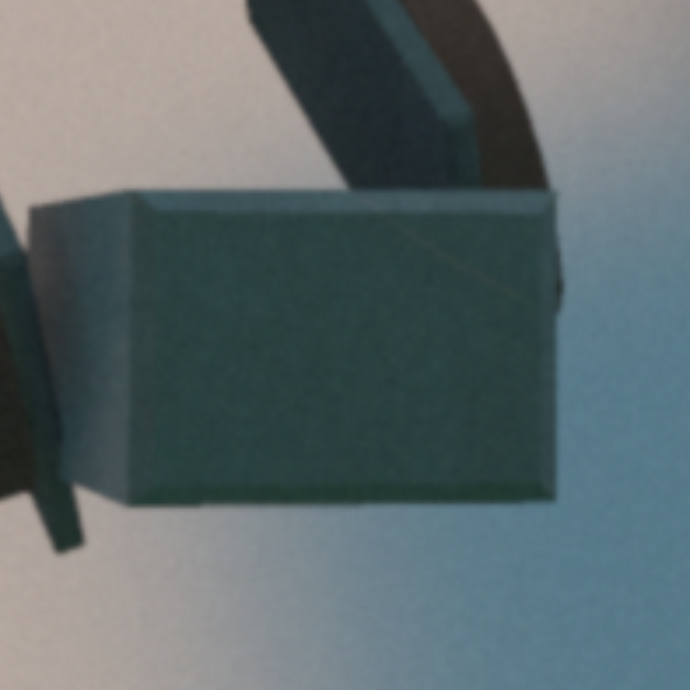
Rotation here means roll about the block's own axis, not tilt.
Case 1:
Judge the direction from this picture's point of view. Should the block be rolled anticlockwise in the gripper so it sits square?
Yes

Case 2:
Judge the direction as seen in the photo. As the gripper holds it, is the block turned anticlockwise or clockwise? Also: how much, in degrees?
17 degrees clockwise

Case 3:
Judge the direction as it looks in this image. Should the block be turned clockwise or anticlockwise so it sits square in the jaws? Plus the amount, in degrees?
17 degrees anticlockwise

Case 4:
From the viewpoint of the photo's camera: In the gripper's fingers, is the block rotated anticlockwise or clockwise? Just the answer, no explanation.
Clockwise
